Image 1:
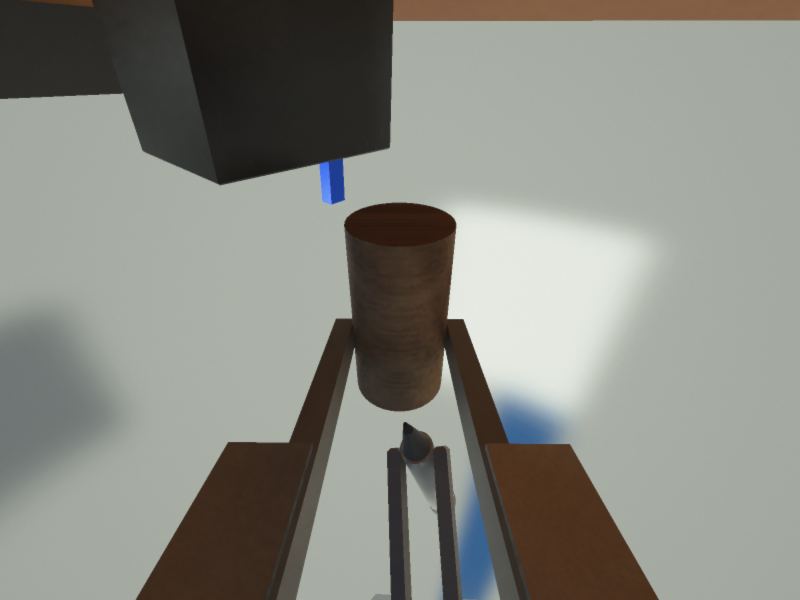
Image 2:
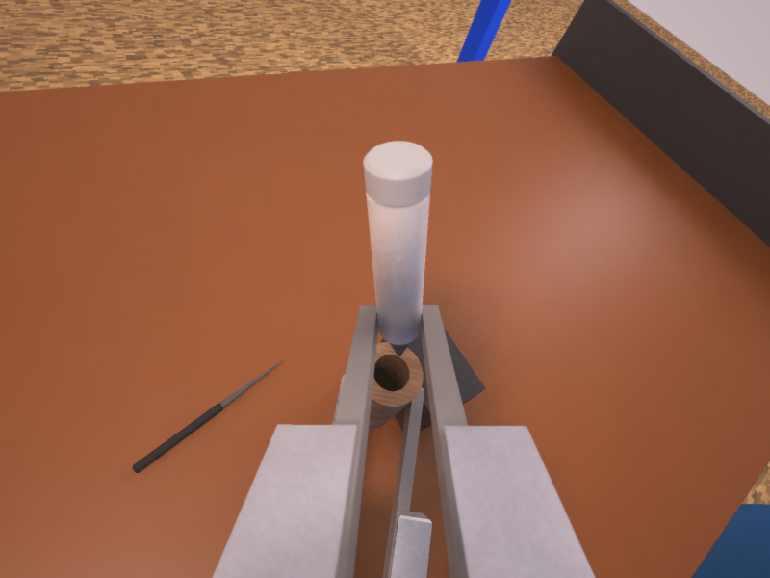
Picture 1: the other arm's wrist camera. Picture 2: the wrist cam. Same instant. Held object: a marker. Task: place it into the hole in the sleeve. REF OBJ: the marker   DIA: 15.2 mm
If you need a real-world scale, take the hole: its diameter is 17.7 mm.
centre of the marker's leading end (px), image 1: (405, 423)
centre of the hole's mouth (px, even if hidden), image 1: (399, 377)
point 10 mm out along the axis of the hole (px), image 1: (399, 395)
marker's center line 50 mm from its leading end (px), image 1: (429, 474)
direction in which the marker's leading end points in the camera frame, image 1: [-0.25, -0.72, -0.64]
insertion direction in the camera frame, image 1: [0.00, -0.82, -0.57]
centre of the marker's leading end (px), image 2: (399, 354)
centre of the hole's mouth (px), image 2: (391, 372)
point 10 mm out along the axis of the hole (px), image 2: (396, 365)
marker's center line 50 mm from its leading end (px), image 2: (398, 271)
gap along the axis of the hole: 25.6 mm
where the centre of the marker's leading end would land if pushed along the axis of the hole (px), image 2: (386, 373)
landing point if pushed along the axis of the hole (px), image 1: (405, 379)

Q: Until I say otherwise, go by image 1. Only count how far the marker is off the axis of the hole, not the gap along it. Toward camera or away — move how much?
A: 1.0 mm away from the camera.

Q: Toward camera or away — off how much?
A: 1.0 mm toward the camera.

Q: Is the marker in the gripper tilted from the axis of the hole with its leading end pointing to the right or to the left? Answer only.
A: left

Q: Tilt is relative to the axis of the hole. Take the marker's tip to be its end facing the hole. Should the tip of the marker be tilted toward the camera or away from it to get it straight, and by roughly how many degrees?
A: Away from the camera, 7.5°

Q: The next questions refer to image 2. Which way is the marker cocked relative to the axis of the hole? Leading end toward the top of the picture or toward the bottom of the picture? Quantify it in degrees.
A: down, 8.9°

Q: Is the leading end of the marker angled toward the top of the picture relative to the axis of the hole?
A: no
